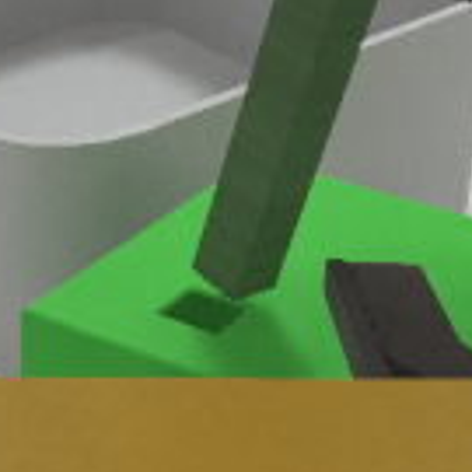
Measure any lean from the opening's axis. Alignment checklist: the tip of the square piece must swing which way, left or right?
right
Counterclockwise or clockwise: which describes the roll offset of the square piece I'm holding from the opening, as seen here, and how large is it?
Clockwise, 17°.
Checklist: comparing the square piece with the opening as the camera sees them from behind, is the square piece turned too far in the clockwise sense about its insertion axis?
Yes
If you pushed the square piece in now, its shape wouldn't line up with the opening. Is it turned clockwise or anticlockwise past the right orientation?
It's turned clockwise past it.
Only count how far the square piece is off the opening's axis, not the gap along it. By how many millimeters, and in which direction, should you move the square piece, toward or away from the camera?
2.4 mm toward the camera
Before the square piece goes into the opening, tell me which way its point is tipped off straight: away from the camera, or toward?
Away
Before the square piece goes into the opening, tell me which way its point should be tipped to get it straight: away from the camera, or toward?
Toward
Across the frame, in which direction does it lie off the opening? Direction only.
right
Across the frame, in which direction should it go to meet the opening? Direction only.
left
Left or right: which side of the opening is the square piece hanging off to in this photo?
right
